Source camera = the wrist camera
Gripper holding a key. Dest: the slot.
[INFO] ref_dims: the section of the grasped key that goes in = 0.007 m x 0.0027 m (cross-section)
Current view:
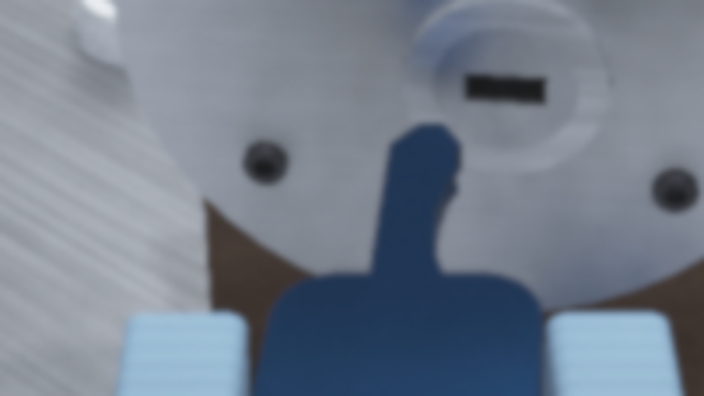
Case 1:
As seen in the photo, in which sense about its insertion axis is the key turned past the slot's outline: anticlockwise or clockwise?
anticlockwise
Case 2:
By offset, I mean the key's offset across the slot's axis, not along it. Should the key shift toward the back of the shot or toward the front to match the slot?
Toward the front
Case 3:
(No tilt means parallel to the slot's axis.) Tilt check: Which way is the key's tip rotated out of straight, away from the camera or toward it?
The tip is rotated 3° toward the camera.
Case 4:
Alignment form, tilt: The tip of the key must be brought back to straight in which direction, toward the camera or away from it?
The tip must be brought back 3° away from the camera.
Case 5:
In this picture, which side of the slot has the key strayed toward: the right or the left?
It has strayed toward the left.
